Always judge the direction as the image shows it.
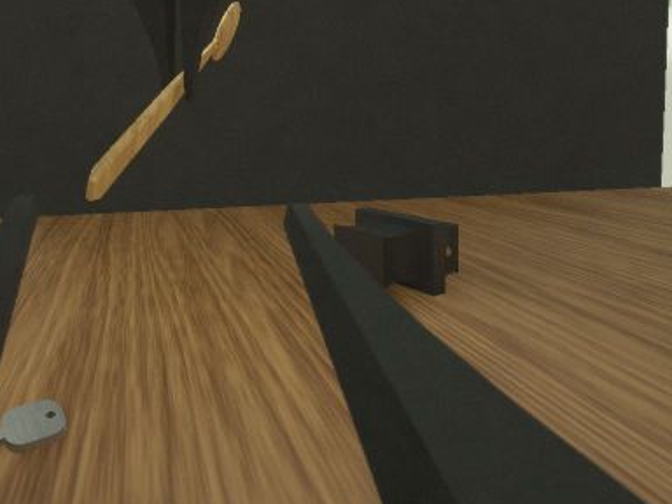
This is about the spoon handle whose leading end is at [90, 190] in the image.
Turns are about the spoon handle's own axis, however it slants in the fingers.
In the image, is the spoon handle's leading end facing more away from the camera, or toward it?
Toward
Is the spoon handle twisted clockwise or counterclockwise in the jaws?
Clockwise
